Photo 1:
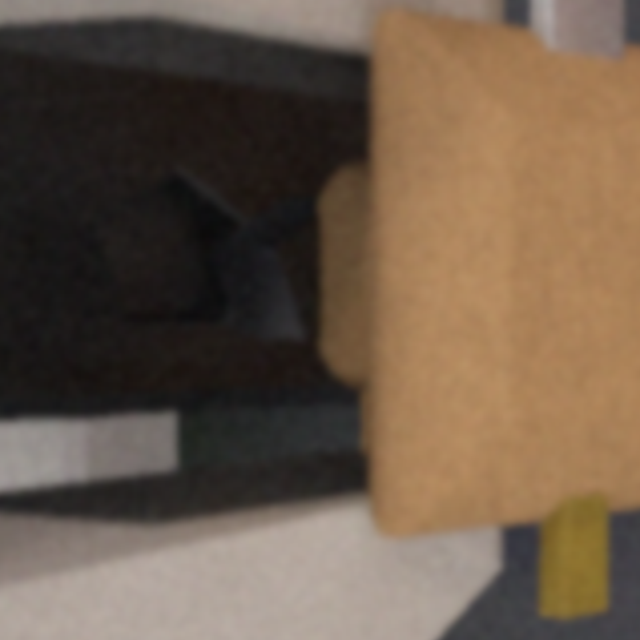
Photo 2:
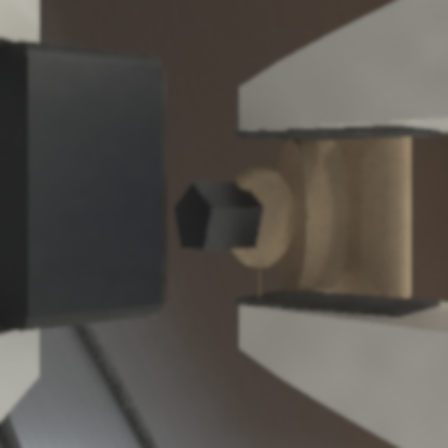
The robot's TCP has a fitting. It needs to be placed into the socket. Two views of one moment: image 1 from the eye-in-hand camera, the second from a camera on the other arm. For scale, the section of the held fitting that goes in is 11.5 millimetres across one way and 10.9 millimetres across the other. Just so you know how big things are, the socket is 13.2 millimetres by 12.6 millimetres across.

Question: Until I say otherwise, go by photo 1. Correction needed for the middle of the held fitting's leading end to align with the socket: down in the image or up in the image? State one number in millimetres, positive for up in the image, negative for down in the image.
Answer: 1.4

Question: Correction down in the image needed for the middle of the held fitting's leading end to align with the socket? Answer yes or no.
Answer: no

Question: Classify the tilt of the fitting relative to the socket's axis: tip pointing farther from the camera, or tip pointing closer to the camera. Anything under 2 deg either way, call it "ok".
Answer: ok

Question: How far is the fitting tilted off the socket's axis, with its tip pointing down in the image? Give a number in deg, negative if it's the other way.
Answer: 0

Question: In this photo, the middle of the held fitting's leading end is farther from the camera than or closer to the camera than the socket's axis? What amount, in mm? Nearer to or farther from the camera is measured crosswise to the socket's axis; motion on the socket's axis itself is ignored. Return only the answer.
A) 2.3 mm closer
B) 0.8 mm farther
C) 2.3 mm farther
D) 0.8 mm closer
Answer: B

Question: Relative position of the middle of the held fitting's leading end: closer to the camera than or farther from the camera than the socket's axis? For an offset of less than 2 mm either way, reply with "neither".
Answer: neither
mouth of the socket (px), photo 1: (180, 255)
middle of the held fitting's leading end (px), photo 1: (280, 273)
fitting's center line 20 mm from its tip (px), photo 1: (427, 275)
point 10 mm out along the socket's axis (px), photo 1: (241, 255)
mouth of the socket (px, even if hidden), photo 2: (110, 212)
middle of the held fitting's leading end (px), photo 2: (192, 219)
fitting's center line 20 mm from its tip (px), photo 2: (291, 216)
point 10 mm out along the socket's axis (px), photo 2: (170, 211)
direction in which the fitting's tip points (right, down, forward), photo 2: [-0.72, 0.00, -0.69]
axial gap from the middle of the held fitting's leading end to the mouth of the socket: 14.5 mm
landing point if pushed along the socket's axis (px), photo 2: (107, 221)
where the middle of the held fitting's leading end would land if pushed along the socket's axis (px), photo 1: (189, 272)
